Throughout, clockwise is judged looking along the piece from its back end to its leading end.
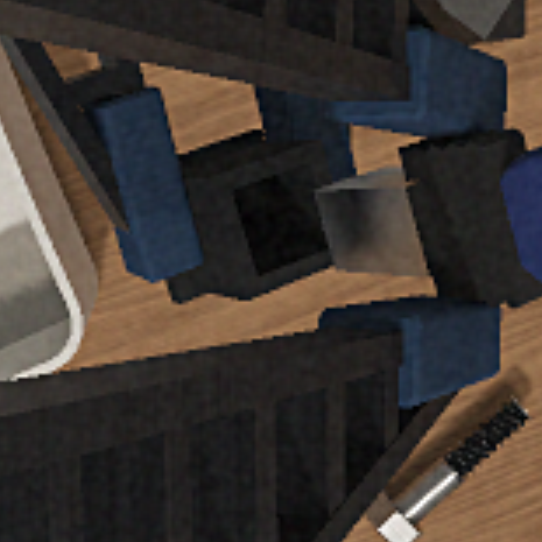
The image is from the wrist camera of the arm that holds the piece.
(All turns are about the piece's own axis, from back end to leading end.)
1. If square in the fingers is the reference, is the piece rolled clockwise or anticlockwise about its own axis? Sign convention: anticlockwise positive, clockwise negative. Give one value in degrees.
19

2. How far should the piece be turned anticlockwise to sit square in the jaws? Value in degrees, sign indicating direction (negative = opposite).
-19
